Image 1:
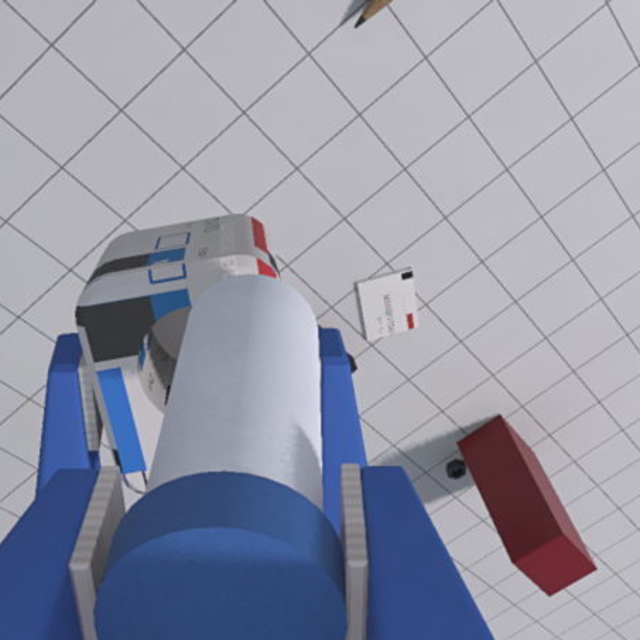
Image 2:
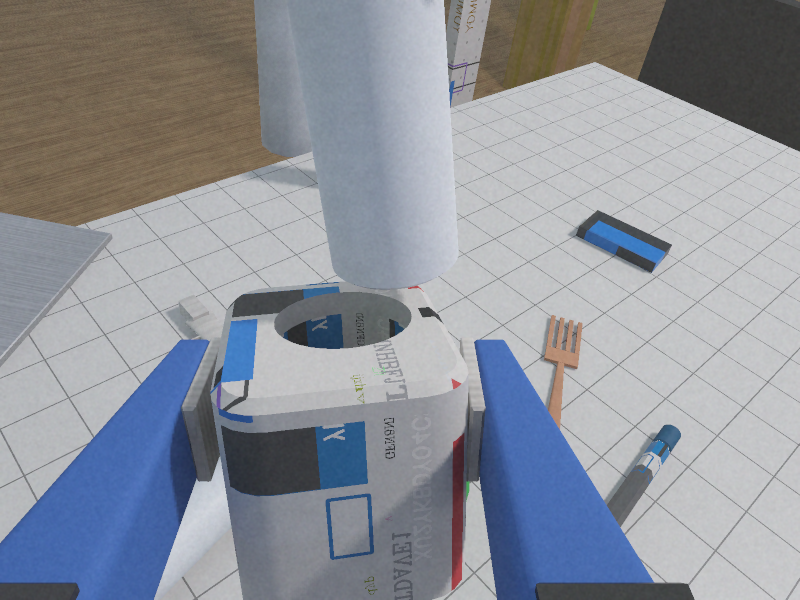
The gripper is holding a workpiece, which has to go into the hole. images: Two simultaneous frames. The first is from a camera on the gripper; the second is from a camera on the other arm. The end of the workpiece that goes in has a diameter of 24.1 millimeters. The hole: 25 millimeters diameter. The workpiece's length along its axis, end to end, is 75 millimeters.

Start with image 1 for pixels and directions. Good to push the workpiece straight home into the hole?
No. Tilt the workpiece's back end 4° right and 9° toward the camera, pivoting on its tip. Move the workpiece 9.5 mm left and 9.5 mm away from the camera. Then slide it straight in.
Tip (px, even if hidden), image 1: x=252, y=333
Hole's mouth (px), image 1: x=202, y=367
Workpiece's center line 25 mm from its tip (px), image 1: x=245, y=402
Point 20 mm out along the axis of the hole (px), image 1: x=199, y=406
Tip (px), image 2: x=395, y=260
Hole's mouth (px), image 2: x=343, y=317
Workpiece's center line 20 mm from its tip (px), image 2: x=384, y=160
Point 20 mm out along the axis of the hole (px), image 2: x=336, y=210
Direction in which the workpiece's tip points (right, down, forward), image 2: [0.10, 0.85, 0.51]
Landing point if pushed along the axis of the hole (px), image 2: x=396, y=296
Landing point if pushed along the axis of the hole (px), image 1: x=251, y=320
